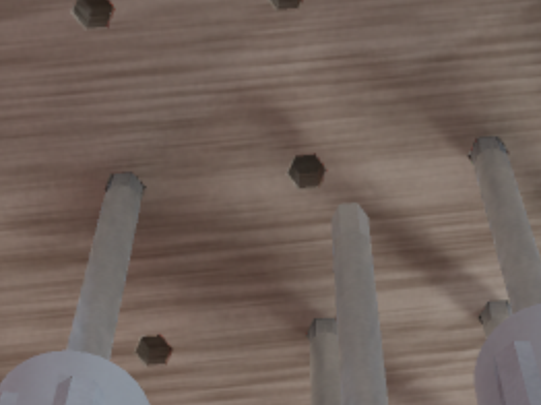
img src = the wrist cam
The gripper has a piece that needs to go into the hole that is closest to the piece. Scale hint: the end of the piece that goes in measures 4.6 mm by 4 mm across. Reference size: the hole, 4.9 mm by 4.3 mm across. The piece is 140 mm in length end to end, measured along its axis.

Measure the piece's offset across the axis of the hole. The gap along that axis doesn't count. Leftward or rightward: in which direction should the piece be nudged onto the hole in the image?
Leftward

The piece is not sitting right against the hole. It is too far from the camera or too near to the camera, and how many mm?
Too far from the camera, by 1.7 mm.
